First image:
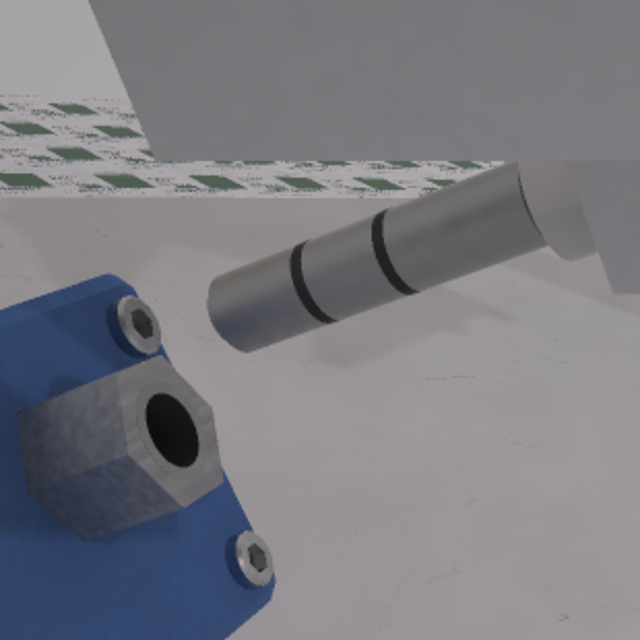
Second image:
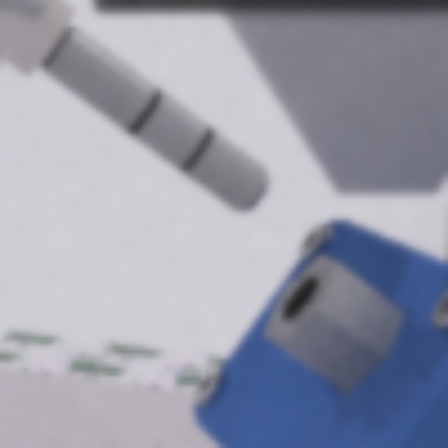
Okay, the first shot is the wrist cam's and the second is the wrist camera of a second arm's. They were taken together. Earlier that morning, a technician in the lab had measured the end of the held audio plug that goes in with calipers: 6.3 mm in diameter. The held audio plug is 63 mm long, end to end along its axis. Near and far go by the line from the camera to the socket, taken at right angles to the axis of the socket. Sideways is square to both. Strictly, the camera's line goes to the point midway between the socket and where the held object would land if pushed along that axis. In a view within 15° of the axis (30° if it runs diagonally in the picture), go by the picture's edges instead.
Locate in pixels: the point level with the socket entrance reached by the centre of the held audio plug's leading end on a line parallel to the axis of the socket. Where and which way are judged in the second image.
(328, 249)
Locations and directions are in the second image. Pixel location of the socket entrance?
(300, 298)
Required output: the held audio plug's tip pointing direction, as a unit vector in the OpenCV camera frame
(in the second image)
[0.77, 0.54, 0.33]
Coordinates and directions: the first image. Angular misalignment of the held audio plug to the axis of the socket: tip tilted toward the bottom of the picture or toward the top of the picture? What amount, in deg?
1° up
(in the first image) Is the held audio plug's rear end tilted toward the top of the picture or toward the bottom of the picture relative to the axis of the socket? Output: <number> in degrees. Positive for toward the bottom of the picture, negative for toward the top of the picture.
1
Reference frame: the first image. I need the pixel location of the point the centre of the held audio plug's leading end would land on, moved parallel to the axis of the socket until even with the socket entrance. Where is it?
(118, 360)
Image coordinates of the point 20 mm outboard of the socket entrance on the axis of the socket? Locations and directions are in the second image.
(171, 202)
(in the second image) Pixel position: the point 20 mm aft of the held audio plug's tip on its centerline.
(122, 95)
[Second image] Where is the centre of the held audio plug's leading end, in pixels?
(258, 195)
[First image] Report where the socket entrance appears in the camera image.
(172, 430)
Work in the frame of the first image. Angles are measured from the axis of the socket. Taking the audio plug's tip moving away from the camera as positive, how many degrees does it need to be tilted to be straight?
-4°
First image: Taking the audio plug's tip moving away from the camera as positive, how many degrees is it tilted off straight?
4°
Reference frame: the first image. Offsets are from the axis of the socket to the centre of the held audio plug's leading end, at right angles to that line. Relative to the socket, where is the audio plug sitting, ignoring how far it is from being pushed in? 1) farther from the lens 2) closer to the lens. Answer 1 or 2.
2
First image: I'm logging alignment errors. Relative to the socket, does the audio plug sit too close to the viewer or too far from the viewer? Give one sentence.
It sits too close to the viewer.
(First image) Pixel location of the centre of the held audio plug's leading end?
(227, 317)
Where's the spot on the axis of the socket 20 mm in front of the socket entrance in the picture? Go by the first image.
(369, 357)
